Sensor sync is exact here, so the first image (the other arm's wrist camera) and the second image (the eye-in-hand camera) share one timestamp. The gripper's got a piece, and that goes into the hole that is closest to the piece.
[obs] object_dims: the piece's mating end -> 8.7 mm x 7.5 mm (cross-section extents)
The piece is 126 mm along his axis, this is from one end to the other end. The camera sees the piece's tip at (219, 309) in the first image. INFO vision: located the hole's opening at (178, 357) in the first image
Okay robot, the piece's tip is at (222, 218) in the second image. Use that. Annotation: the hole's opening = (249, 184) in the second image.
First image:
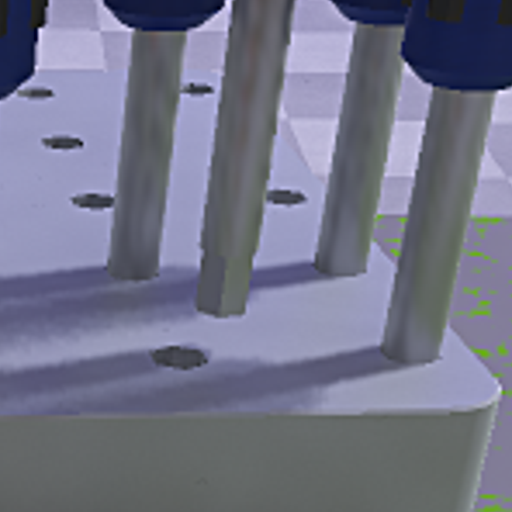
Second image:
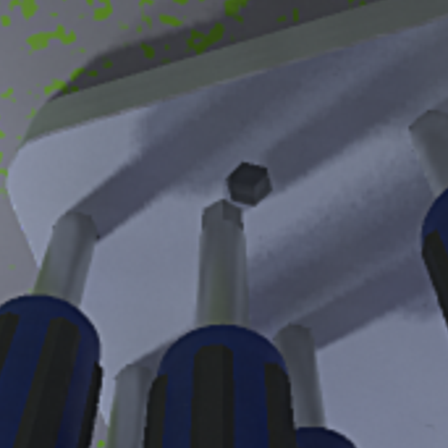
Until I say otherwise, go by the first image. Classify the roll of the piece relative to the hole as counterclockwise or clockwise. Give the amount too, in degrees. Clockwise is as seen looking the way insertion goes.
Clockwise, 16°
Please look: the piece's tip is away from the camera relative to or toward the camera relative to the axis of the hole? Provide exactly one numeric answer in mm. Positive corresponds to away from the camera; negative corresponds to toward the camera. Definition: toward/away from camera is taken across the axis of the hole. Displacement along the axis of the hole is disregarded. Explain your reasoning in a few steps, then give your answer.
The first image: tip at (219, 309), hole at (178, 357)
The second image: tip at (222, 218), hole at (249, 184)
Let g be the gap along the axis, d the offset away from the first image's camera, and s the offset to the right in the first image
s ≈ 5.1 mm
In the first image it looks 7.8 mm out along the axis: 0.92 g + 0.4 d = 7.8
In the second image it looks 6.0 mm out along the axis: 0.36 g + 0.93 d - 0.06 s = 6.0
Solving: g = 6.6 mm, d = 4.2 mm
Answer: 4.2
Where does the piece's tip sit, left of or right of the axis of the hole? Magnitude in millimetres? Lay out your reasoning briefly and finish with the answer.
Tip at (219, 309), hole at (178, 357)
Gap along the axis ≈ 6.8 mm
Pushed straight in, it lands at (213, 349)
Its miss has a component of 33.8 px right
Scale that way ≈ 6.58 px/mm
Offset = 33.8 / 6.58 = 5.1 mm
Answer: Right, 5.1 mm
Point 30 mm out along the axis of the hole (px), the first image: (203, 170)
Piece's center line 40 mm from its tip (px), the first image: (257, 47)
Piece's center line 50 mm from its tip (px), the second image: (222, 359)
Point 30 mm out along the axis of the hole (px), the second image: (252, 250)
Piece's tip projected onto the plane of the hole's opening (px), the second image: (222, 205)
